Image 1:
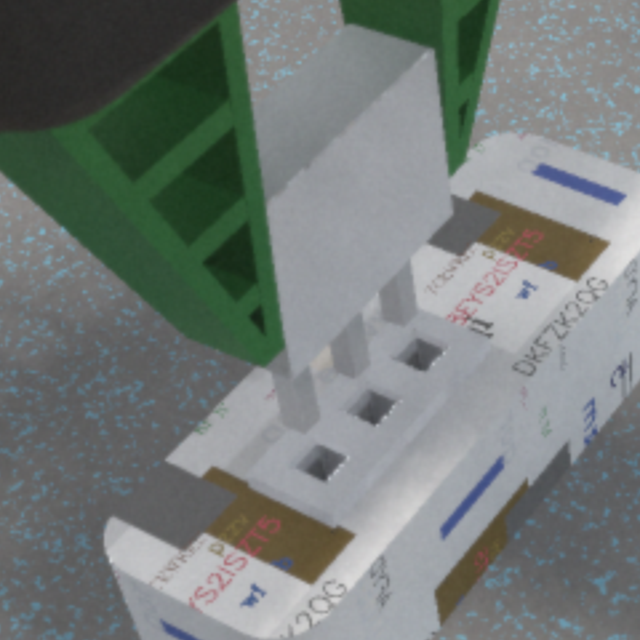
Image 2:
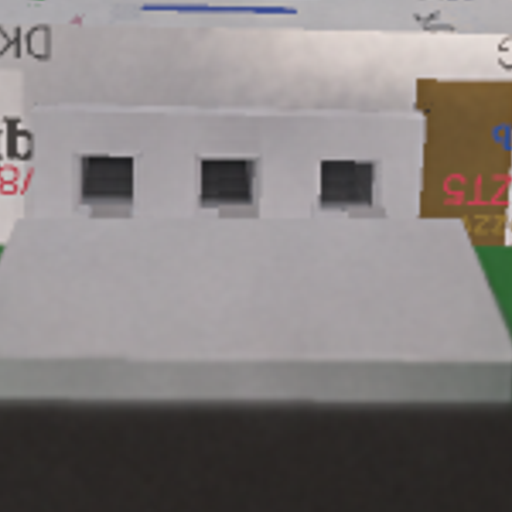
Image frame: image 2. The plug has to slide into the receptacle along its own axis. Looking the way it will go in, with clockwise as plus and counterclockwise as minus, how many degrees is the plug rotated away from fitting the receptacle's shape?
-1.9°

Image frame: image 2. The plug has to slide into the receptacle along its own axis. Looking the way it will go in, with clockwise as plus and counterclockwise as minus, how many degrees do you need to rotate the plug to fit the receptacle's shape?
+1.9°

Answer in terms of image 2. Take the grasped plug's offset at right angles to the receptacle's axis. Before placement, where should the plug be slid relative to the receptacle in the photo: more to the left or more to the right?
It should be slid more to the left.

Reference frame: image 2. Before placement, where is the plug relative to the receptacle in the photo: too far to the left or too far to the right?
It's too far to the right.

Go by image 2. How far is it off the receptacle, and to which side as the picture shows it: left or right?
0.6 mm to the right

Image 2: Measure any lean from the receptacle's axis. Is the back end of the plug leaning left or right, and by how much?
Left, 2.4°

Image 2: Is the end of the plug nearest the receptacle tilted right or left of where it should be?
right

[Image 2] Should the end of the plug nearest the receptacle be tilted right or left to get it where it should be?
left

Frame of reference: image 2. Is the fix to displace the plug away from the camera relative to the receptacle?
No

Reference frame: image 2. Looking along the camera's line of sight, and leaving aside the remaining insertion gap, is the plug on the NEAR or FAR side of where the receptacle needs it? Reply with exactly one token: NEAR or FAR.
FAR
